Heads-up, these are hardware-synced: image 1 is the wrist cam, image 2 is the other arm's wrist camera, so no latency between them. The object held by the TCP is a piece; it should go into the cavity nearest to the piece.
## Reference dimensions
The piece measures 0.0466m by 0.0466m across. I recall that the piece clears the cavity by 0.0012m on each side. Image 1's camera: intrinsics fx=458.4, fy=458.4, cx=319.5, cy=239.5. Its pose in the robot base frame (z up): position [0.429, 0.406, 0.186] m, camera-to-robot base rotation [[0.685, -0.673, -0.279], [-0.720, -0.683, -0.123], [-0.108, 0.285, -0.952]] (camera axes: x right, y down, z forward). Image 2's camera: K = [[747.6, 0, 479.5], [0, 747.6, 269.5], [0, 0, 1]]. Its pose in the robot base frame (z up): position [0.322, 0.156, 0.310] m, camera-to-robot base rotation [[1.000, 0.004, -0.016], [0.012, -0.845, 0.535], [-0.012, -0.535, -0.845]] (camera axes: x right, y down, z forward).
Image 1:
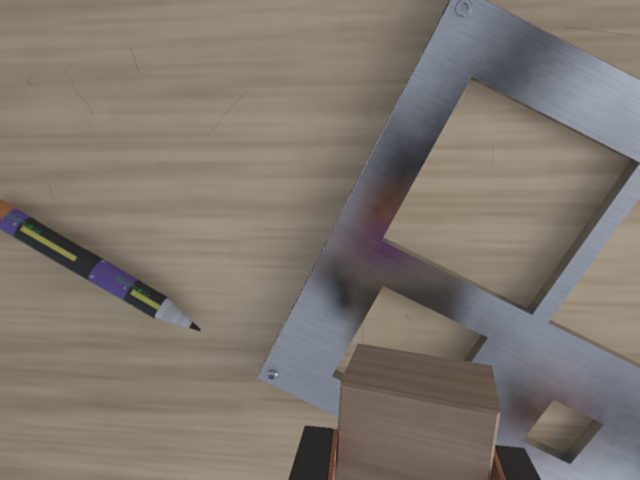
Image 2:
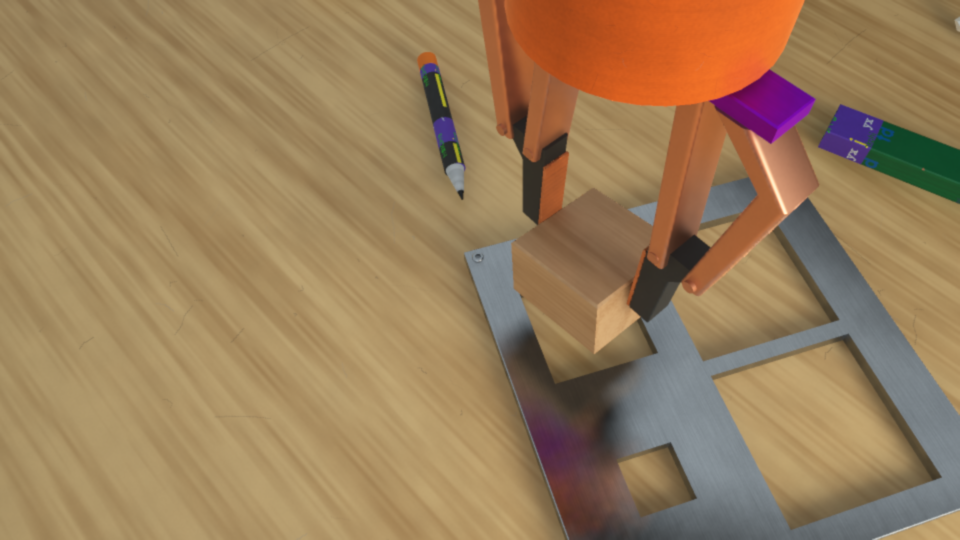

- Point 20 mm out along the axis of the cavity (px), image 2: x=591, y=299
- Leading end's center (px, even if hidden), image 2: x=592, y=291
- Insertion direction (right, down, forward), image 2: [0.01, 0.54, 0.84]
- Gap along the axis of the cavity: 31.9 mm
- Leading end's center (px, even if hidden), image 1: x=416, y=411
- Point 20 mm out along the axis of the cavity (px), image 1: x=411, y=384
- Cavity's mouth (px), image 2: x=586, y=321

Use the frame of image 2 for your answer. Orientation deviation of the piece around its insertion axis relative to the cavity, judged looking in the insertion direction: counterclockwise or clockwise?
counterclockwise

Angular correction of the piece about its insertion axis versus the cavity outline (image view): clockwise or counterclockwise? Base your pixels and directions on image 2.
clockwise

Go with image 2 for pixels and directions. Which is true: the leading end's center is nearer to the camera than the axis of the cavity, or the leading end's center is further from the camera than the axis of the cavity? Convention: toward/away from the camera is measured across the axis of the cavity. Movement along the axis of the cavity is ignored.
Nearer
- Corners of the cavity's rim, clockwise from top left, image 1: x=383, y=286, x=488, y=337, x=429, y=423, x=331, y=376
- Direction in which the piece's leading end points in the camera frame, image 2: [0.07, 0.67, 0.74]
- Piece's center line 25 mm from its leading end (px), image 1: x=410, y=455
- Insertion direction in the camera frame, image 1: [0.11, -0.29, 0.95]
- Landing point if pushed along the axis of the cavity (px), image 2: x=584, y=327

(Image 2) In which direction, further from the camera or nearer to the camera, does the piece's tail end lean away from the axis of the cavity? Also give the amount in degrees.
Further, 8°

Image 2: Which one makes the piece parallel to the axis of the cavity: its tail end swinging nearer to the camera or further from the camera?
Nearer
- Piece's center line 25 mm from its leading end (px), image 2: x=594, y=250
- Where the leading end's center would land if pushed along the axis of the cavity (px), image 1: x=409, y=363
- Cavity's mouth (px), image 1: x=407, y=357

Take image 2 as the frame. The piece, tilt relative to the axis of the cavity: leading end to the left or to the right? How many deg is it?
Right, 6°

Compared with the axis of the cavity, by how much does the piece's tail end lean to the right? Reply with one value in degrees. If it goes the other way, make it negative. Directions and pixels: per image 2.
-6
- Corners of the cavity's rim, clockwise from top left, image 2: x=518, y=291, x=615, y=264, x=658, y=353, x=555, y=383
